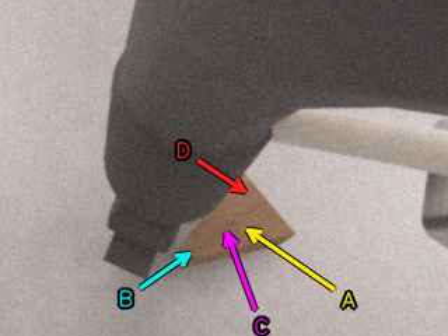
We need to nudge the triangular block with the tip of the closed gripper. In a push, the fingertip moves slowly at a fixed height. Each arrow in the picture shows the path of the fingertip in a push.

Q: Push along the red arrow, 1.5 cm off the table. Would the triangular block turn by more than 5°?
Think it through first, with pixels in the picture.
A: The push goes from (199, 161) to (243, 190).
In the picture, it goes mostly right.
The center of mass is at (229, 225).
The push's line passes above the center of mass.
Pushing right, above the center of mass, turns it clockwise.
Answer: Yes
